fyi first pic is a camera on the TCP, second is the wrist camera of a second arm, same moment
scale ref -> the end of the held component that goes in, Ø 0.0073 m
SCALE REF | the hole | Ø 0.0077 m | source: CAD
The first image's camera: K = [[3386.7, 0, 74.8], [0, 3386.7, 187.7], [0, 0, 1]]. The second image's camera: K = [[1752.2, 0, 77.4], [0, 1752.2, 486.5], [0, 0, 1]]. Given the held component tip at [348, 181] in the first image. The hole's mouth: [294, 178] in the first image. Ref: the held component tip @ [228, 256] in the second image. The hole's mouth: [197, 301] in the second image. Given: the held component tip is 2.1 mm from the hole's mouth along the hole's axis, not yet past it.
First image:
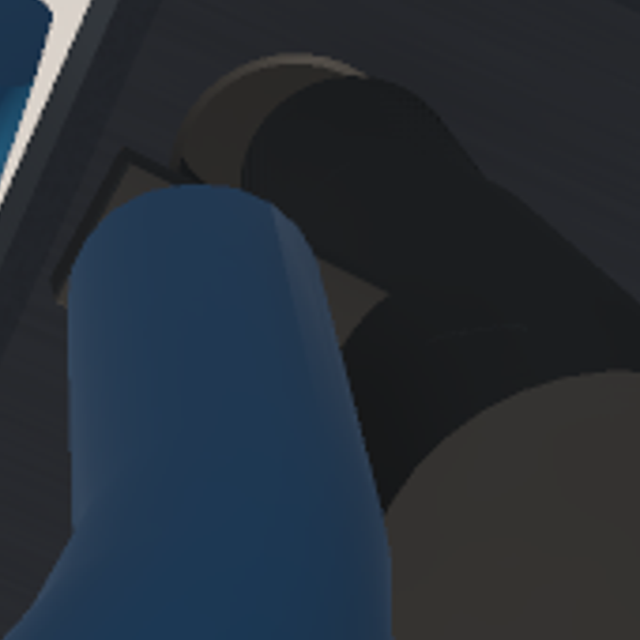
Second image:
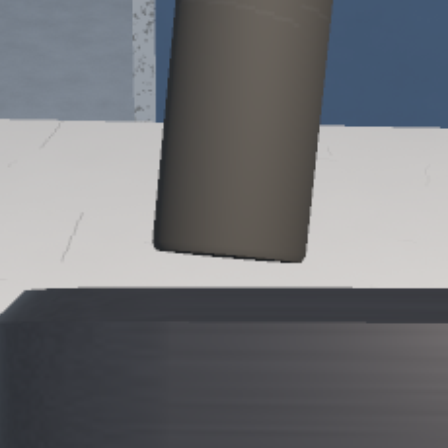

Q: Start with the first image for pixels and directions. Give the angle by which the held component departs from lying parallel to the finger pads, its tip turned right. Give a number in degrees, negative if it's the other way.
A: -3

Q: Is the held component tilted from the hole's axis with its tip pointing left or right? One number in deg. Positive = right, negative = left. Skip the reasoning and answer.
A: -4

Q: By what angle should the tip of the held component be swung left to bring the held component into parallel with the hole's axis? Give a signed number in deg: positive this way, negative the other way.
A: -4

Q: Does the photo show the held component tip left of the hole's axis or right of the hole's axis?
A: Right

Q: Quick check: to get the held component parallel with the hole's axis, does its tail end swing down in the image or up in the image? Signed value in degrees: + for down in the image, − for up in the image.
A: -3
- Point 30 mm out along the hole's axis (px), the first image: [369, 402]
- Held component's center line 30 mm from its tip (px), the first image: [530, 482]
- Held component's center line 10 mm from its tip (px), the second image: [249, 42]
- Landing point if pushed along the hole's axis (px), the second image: [227, 302]
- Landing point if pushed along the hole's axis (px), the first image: [343, 169]
